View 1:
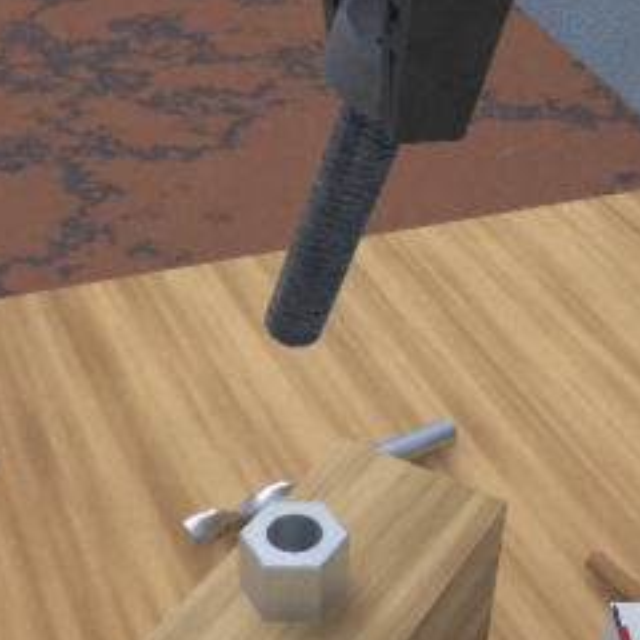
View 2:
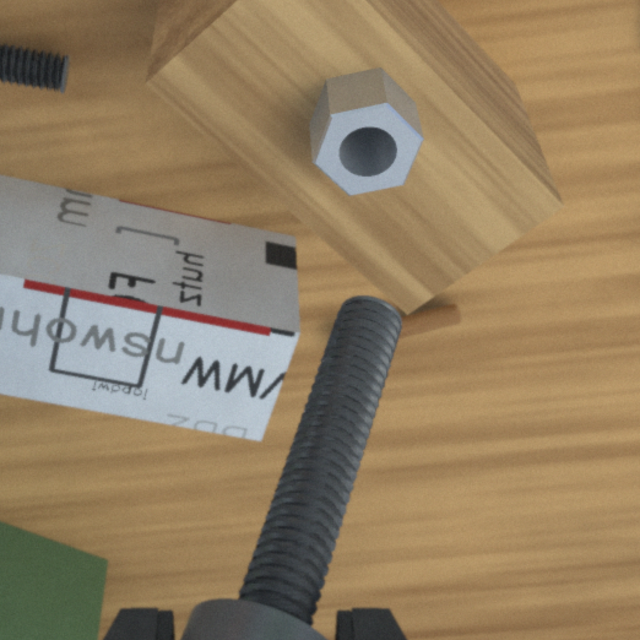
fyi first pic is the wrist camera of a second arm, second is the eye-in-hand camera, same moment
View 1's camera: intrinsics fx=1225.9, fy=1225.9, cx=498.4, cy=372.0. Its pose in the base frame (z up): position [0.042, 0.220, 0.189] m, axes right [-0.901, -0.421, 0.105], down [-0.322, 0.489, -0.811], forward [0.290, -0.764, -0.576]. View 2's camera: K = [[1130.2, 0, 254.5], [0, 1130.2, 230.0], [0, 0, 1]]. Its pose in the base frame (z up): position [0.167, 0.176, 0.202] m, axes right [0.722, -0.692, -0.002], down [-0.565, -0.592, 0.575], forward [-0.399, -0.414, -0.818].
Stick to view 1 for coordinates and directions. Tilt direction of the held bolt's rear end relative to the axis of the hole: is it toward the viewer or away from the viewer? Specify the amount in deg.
15° toward

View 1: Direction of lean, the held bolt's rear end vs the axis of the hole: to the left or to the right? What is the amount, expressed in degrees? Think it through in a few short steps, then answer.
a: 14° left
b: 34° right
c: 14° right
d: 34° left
Leading end at (292, 326)
30 mm back along its center line: (355, 164)
If it were straight, that would be at (293, 118)
The difference has a component of 61.4 px to the right
At about 8.54 px/mm, that's 61.4 / 8.54 = 7.2 mm
Its rear end leans asin(7.2 / 30) = 14° that way, so its leading end points to the left
Answer: c

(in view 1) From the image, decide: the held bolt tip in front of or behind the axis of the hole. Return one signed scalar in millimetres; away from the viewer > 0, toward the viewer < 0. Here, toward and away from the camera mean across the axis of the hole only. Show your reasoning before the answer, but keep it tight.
View 1: leading end at (292, 326), hole at (294, 532)
View 2: leading end at (371, 316), hole at (368, 152)
Let g be the gap along the axis, d the offset away from view 1's camera, and s the offset to the right in view 1
s ≈ -0.7 mm
In view 1 it looks 27.4 mm out along the axis: 0.73 g + 0.68 d = 27.4
In view 2 it looks -2.6 mm across the axis (right is positive): 0.91 d - 0.42 s = -2.6
Solving: g = 40.5 mm, d = -3.2 mm
Answer: -3.2
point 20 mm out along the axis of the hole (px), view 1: (295, 432)
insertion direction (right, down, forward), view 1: [-0.10, 0.81, 0.58]
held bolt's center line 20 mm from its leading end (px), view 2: (327, 449)
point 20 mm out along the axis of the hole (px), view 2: (379, 227)
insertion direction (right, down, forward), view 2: [0.00, -0.57, 0.82]
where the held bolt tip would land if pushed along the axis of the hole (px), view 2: (349, 144)
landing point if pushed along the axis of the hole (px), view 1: (290, 547)

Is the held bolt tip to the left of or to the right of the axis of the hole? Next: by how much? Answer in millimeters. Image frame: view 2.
2.6 mm left

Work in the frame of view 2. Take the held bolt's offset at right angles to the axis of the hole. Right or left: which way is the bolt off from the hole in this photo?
It's off to the left.

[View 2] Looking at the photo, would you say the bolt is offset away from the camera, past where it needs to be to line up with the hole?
No

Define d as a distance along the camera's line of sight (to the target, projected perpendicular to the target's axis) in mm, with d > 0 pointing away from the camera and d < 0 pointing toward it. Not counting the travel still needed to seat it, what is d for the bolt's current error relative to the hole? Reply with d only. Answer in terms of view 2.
-1.9

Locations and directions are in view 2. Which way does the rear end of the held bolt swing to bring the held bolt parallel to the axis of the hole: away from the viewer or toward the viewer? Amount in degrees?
7° toward

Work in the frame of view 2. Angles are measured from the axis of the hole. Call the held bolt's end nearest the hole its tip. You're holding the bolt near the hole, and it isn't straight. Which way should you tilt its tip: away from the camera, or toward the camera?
away
